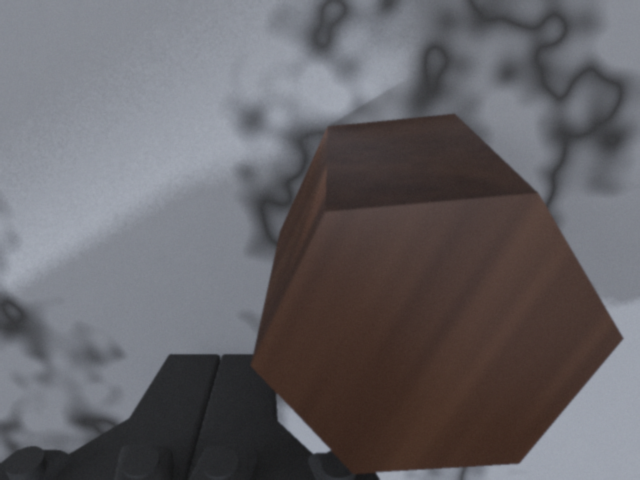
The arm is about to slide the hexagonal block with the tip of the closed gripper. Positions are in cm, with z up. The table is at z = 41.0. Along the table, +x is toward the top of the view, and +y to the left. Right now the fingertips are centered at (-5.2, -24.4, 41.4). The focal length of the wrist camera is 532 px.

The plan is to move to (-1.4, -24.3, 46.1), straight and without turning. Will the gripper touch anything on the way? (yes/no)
yes

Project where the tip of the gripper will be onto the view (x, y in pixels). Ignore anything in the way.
(42, 389)

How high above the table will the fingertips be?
5.1 cm
